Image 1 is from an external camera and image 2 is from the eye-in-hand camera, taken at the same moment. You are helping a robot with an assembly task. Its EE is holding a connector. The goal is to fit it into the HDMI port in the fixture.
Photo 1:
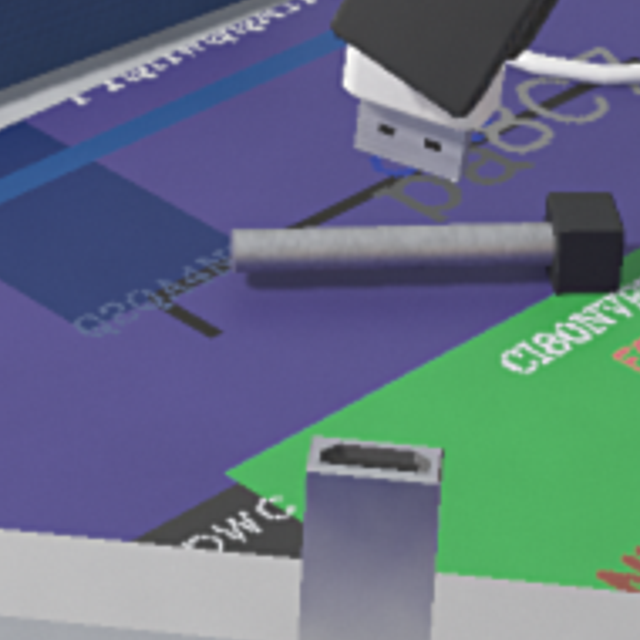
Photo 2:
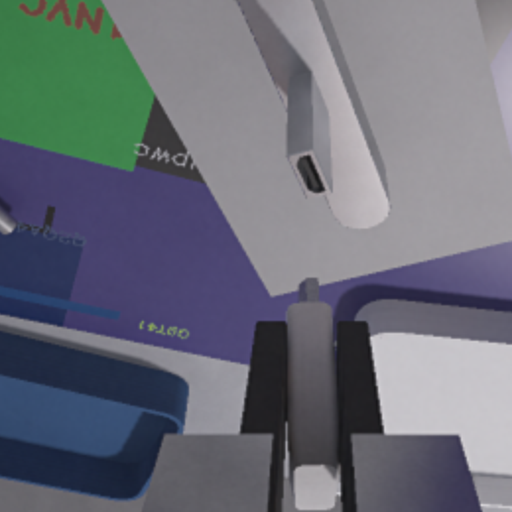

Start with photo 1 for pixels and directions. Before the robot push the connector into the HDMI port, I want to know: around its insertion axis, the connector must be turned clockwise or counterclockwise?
Counterclockwise
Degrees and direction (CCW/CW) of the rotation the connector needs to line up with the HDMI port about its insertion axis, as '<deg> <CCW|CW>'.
19 CCW
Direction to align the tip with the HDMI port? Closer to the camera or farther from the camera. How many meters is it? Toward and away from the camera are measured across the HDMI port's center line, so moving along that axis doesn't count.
Farther, 0.0002 m
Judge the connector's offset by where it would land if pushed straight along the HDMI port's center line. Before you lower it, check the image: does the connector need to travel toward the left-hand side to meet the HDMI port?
Yes
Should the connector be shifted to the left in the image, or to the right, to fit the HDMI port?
It should be shifted to the left.
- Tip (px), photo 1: x=412, y=158
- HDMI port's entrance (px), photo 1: x=375, y=457
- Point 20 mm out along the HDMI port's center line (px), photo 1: x=383, y=328
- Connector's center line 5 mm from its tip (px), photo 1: x=417, y=124
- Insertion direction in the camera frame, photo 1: [-0.02, 0.88, 0.48]
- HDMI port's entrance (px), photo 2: x=310, y=175
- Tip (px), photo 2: x=308, y=299
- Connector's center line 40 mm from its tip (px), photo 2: x=314, y=462
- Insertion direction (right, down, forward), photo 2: [-0.01, -0.61, 0.79]
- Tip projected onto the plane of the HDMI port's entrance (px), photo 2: x=307, y=168
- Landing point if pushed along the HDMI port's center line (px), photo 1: x=394, y=459
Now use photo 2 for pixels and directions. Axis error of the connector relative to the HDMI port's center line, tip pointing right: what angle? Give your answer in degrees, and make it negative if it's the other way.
-1
